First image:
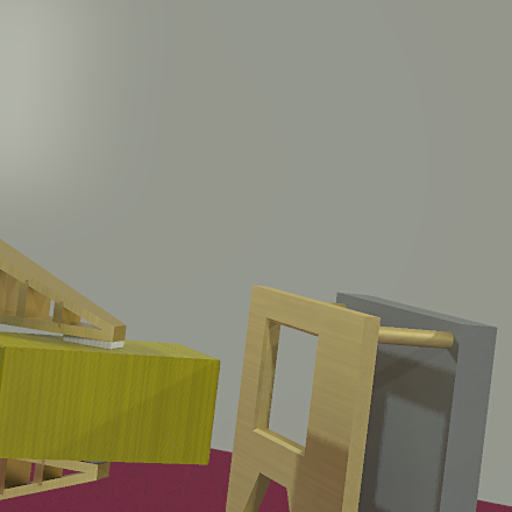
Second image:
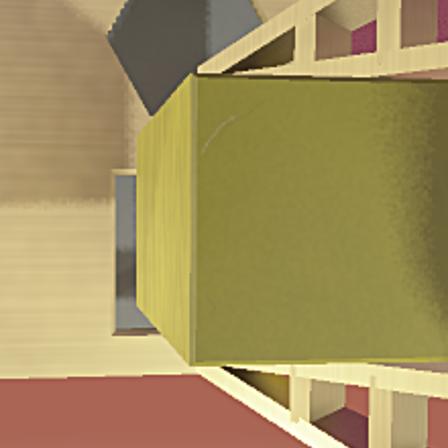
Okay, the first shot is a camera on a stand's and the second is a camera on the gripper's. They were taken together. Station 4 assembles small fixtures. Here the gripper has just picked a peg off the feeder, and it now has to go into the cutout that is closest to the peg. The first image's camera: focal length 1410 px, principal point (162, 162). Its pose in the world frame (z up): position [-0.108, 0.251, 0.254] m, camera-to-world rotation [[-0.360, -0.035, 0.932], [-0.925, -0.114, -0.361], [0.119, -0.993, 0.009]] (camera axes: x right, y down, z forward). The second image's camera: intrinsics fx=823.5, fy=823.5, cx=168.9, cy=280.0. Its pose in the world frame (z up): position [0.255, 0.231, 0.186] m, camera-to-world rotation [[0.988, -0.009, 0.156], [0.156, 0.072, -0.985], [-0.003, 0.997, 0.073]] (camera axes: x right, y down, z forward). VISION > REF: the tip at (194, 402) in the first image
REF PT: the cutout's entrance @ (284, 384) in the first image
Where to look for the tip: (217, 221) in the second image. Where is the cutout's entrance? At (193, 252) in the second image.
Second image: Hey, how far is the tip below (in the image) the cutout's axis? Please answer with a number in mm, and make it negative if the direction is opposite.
-7.1
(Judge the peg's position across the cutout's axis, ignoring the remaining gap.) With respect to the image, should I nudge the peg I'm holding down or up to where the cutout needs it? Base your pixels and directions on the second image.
down
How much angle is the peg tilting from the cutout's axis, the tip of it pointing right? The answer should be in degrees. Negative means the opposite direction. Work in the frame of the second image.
+2
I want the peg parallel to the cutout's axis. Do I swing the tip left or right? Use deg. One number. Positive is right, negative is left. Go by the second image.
-2
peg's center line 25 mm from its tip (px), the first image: (118, 398)
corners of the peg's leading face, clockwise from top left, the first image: (180, 345), (220, 361), (208, 462), (169, 440)
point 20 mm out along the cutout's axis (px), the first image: (226, 380)
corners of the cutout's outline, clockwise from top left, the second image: (115, 173), (269, 175), (267, 328), (115, 331)
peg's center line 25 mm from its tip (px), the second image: (247, 221)
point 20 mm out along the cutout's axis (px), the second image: (211, 256)
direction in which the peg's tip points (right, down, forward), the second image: [-0.13, -0.07, 0.99]
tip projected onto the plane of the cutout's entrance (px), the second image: (188, 221)
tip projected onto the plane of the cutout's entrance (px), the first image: (283, 407)
